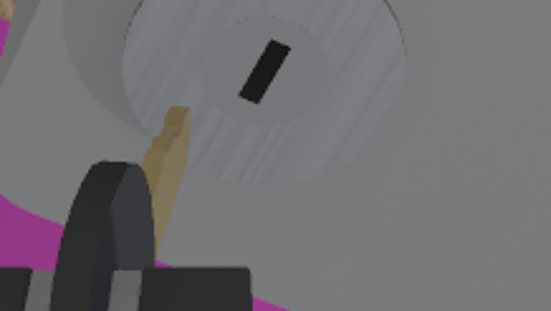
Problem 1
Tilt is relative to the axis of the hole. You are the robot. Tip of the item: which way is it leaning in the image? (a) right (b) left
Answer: a

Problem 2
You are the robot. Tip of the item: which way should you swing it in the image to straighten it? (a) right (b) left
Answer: b

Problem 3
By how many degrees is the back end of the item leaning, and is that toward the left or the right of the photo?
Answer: 7.5°, toward the left.

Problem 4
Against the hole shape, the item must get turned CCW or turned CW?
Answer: CW

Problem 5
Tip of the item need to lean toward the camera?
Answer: Yes

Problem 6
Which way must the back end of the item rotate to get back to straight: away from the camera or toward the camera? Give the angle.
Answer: Away from the camera, 3.2°

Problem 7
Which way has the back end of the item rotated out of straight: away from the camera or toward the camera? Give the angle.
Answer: Toward the camera, 3.2°

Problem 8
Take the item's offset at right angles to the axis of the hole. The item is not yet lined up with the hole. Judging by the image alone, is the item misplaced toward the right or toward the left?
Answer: Toward the left

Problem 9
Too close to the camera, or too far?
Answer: Too far.

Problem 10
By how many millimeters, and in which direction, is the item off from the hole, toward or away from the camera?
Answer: 1.6 mm away from the camera
